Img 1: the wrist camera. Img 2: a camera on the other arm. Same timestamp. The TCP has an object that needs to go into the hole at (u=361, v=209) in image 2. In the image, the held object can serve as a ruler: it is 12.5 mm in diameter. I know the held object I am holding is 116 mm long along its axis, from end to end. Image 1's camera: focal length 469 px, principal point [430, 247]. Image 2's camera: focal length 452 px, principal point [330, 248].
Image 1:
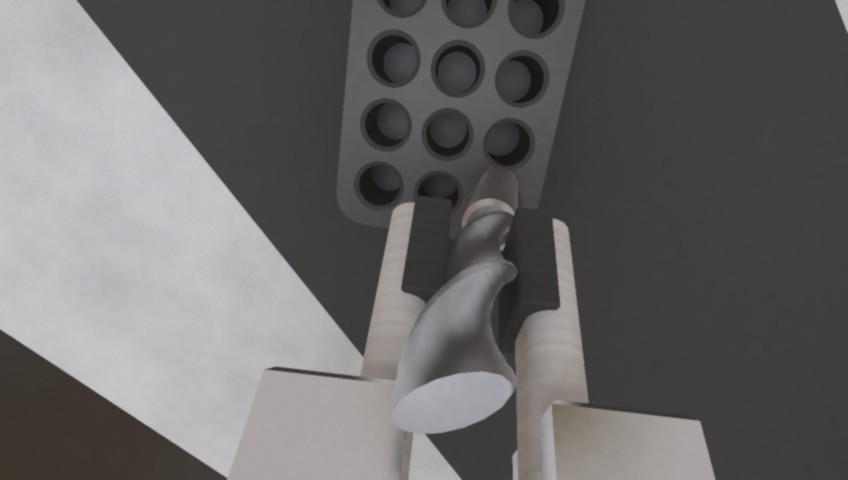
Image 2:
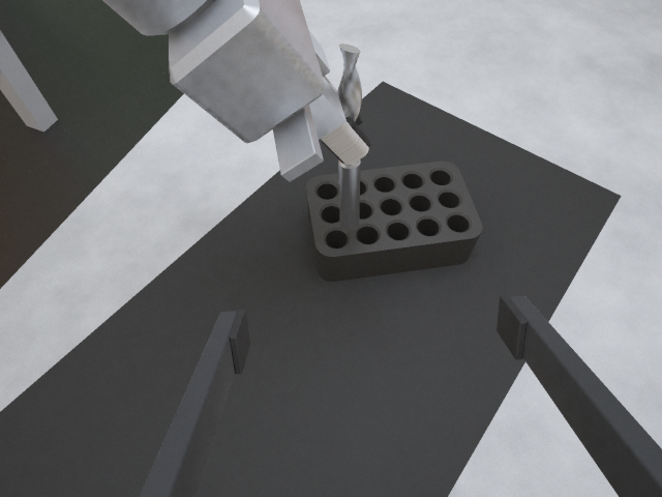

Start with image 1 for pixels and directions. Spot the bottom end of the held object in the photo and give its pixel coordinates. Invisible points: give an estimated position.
[498, 185]
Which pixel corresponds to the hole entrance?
[447, 135]
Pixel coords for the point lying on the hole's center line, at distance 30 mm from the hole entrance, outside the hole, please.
[446, 144]
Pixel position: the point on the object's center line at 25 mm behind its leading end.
[495, 201]
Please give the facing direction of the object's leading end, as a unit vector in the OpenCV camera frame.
[0.18, -0.30, 0.94]
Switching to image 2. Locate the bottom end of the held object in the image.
[349, 223]
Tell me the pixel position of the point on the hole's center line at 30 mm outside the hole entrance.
[364, 180]
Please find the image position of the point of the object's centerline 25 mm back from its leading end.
[349, 195]
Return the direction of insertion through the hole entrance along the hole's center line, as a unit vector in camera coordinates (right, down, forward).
[0.00, 0.55, 0.84]
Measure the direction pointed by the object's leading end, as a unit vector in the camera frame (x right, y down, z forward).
[0.03, 0.65, 0.76]
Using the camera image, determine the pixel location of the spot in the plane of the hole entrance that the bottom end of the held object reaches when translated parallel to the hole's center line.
[349, 233]
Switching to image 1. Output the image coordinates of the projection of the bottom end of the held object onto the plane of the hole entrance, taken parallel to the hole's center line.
[495, 179]
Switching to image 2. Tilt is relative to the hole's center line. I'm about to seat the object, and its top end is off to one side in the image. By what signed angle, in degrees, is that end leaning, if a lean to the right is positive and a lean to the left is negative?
-2°
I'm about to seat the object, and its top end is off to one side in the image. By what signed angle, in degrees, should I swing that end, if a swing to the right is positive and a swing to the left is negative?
2°
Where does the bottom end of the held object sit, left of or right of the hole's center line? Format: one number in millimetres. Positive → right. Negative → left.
-7
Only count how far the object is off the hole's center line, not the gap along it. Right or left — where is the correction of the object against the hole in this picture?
Right
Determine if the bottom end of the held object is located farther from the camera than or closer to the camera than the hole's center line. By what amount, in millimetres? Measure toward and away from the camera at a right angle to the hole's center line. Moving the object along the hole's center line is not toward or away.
21 mm closer
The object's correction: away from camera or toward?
Away from the camera.
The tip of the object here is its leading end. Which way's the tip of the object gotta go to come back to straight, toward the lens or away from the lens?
Away
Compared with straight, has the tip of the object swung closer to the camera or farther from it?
closer
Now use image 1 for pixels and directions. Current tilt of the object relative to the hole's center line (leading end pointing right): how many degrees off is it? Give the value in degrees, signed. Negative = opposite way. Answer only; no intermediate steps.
8
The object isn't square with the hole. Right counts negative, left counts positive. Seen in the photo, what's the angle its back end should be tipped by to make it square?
-8°
